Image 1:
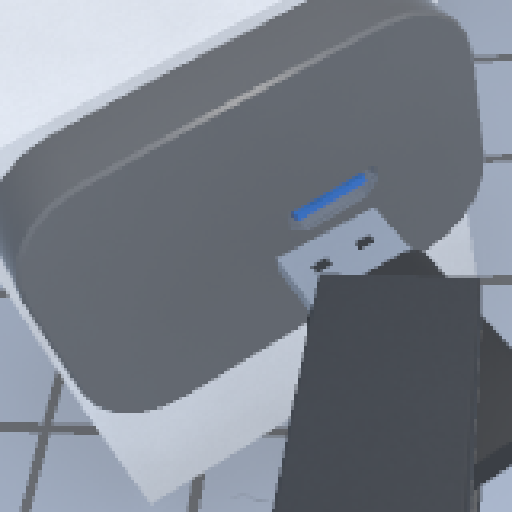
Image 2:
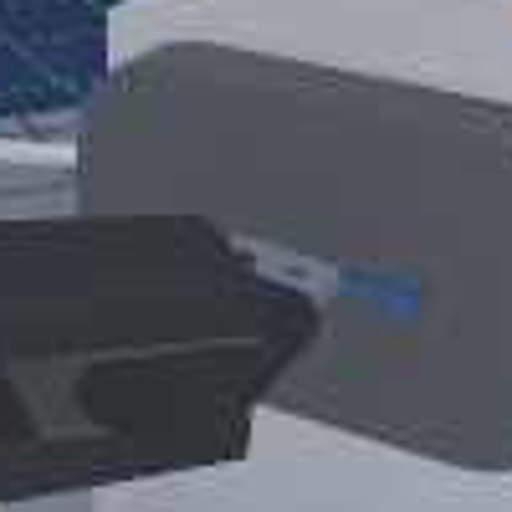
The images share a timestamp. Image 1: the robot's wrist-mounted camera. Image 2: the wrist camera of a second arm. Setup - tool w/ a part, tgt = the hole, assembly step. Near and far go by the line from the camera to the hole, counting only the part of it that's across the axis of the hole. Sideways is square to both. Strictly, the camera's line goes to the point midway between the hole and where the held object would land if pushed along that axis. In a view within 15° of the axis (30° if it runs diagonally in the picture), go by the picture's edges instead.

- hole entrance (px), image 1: (334, 201)
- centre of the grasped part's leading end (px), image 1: (326, 242)
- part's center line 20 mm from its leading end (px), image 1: (418, 353)
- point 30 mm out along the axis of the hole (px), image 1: (463, 342)
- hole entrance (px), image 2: (369, 293)
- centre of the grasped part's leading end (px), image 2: (286, 265)
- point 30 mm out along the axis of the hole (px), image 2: (264, 396)
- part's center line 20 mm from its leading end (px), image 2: (208, 342)
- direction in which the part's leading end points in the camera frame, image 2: [0.57, -0.34, 0.75]
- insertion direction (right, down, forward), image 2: [0.56, -0.28, 0.78]
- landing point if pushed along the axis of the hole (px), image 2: (324, 232)
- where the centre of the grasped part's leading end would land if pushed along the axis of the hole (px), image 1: (283, 192)
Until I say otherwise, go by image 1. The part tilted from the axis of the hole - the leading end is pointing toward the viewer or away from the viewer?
toward
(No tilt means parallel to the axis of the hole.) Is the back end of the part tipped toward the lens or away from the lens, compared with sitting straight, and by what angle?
Away from the lens, 3.9°
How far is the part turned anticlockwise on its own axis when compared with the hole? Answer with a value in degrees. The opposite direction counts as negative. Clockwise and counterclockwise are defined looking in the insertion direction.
-3.9
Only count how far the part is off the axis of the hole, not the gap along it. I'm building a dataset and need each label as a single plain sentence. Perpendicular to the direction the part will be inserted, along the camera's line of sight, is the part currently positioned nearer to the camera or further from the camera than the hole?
It is positioned nearer to the camera.
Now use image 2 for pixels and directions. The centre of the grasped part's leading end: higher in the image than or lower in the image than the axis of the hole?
higher
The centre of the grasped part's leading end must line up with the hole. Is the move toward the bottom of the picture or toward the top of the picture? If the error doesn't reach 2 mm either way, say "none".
down
